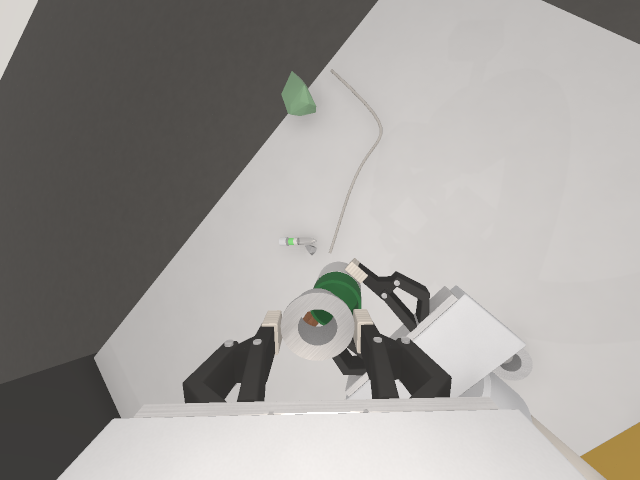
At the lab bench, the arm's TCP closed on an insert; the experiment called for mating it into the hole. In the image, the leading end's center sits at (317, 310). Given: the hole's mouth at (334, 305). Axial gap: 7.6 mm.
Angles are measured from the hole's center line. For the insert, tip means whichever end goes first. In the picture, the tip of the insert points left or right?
left
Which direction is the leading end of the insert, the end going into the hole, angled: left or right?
left
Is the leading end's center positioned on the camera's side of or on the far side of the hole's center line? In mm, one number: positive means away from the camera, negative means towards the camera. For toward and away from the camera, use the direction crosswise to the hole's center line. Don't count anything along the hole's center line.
4.8
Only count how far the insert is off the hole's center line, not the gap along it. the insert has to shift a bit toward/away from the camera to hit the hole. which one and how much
toward, 4.8 mm
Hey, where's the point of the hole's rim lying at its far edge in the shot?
(329, 325)
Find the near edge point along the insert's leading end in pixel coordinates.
(322, 288)
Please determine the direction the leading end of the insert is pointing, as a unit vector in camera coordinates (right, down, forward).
[-0.02, -0.17, 0.98]
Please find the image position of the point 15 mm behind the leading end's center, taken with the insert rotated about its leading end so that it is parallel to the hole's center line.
(314, 321)
